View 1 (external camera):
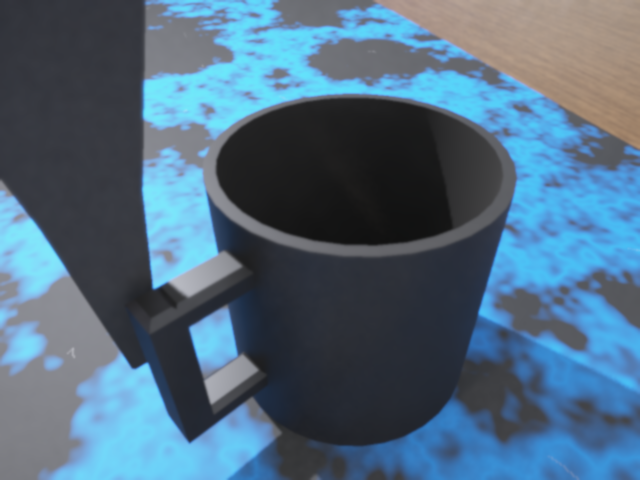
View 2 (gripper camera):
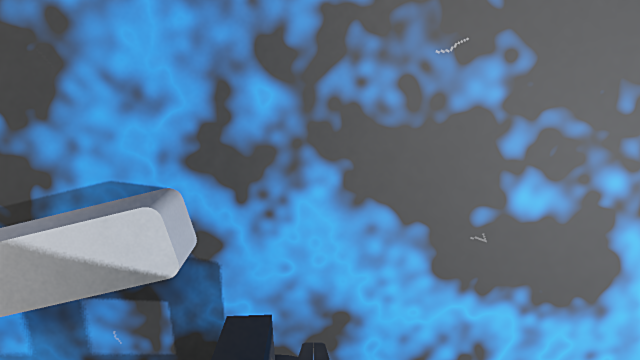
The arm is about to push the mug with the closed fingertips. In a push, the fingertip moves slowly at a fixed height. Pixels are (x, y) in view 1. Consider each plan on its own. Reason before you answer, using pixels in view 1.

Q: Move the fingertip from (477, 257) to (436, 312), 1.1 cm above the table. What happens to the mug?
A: Center of mass: (339, 285)
Looking along the push, its line passes 2.5 cm left of the center of mass.
Pushing on the left turns it clockwise.
Answer: It slides, and turns clockwise by about 5° (seen from above).

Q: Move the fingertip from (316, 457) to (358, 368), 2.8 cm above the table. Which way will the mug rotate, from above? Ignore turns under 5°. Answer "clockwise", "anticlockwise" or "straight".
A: Center of mass: (339, 285)
Looking along the push, its line passes 1.6 cm right of the center of mass.
Pushing on the right turns it counterclockwise.
Answer: anticlockwise

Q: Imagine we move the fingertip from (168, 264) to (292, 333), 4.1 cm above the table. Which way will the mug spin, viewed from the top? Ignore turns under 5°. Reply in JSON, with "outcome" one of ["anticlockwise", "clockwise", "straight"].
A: Center of mass: (339, 285)
Looking along the push, its line passes 2.9 cm right of the center of mass.
Pushing on the right turns it counterclockwise.
Answer: {"outcome": "anticlockwise"}
